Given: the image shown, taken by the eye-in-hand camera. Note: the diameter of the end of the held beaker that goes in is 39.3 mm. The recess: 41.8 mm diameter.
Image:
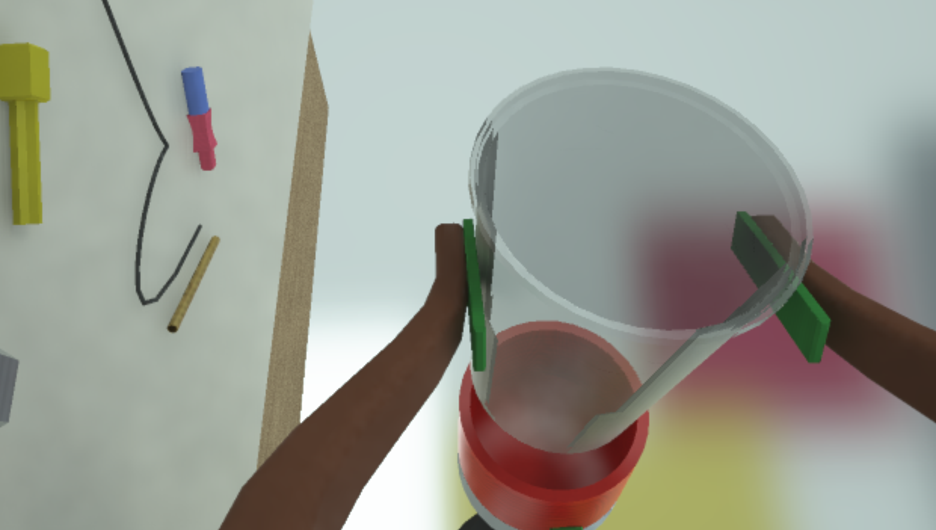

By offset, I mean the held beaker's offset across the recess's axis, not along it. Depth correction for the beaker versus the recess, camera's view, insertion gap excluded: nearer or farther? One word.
farther
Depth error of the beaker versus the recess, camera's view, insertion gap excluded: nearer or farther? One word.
nearer
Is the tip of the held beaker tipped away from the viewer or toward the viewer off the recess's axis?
toward
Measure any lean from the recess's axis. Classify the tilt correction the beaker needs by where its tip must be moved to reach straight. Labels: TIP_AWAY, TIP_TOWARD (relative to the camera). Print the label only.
TIP_AWAY
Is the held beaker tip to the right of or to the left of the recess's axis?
left
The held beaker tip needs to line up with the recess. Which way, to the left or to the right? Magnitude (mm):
right, 2 mm
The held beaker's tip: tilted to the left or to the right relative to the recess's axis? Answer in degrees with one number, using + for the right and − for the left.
-5
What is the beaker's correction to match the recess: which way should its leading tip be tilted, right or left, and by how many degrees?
Right, 5 degrees
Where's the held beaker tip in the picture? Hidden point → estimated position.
[555, 368]
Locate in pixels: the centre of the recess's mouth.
[553, 404]
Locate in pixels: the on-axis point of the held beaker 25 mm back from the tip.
[580, 314]
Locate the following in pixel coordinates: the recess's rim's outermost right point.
[636, 429]
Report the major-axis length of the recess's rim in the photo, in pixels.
172 px
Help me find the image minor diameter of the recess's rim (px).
155 px
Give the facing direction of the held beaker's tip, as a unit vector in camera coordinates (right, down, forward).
[-0.08, 0.63, 0.77]
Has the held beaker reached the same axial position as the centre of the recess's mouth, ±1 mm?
no
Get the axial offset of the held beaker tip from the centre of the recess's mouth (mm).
21 mm
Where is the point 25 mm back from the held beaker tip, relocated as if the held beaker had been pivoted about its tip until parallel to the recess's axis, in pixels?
[567, 314]
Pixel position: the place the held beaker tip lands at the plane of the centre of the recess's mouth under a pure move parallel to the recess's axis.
[546, 405]
